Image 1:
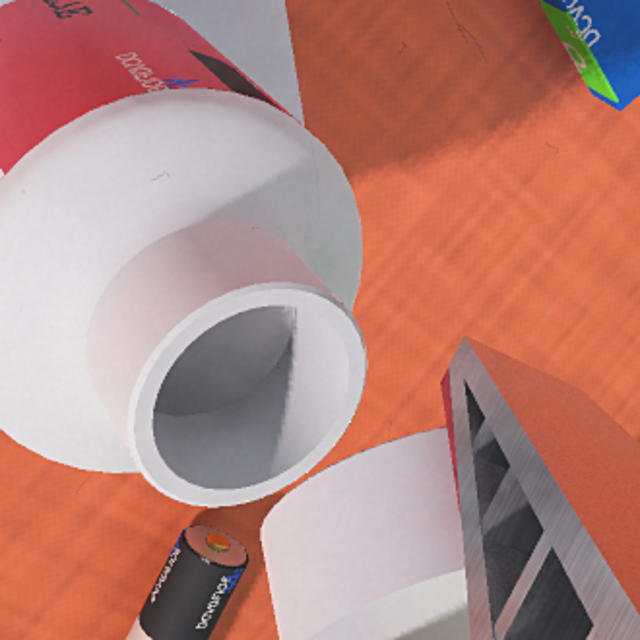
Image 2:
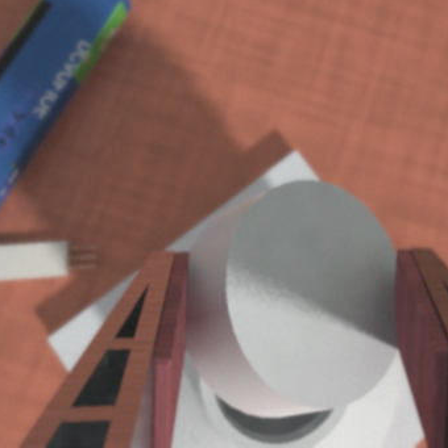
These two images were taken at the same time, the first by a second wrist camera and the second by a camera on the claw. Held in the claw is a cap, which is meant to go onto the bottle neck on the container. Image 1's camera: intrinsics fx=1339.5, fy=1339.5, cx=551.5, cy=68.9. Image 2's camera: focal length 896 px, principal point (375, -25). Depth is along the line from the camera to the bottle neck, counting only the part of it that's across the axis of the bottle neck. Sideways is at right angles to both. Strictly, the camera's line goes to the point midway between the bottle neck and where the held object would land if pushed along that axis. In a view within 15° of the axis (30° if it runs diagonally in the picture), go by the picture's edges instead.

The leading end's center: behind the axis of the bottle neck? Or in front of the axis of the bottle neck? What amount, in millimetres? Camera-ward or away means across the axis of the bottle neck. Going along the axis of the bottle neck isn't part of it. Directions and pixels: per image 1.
7.6 mm behind

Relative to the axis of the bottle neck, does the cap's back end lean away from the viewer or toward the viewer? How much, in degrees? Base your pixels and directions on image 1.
23° away

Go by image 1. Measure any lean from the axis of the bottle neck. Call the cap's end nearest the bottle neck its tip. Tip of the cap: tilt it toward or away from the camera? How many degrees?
Away, 23°

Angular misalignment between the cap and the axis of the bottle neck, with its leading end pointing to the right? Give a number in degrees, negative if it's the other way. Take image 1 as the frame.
+23

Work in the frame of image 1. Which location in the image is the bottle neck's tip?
(255, 398)

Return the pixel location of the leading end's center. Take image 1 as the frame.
(415, 493)

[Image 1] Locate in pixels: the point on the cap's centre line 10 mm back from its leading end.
(438, 585)

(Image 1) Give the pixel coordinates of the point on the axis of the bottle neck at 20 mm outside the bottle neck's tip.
(326, 497)

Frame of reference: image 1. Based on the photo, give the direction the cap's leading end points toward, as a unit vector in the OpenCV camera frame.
[-0.30, -0.77, 0.57]

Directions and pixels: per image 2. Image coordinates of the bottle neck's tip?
(279, 369)

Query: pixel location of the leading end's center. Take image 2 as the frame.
(270, 303)

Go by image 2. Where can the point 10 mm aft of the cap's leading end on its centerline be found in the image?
(306, 292)

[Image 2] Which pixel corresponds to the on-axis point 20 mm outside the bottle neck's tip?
(284, 372)

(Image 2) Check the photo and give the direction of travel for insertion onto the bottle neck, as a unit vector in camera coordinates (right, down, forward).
[-0.14, 0.38, 0.91]

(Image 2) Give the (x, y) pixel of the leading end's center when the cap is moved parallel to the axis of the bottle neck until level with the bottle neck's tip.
(267, 309)

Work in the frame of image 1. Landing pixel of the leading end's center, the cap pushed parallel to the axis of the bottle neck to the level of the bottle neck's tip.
(336, 397)

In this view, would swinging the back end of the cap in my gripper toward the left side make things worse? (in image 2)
No

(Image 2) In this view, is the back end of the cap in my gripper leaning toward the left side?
No

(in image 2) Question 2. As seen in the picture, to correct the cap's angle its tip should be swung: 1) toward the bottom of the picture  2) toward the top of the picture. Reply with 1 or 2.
2

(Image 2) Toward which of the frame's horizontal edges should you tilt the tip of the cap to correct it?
Toward the top edge

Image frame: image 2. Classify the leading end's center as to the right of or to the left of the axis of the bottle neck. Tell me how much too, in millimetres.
2.6 mm left

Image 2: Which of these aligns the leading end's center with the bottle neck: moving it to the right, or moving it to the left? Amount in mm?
2.6 mm right
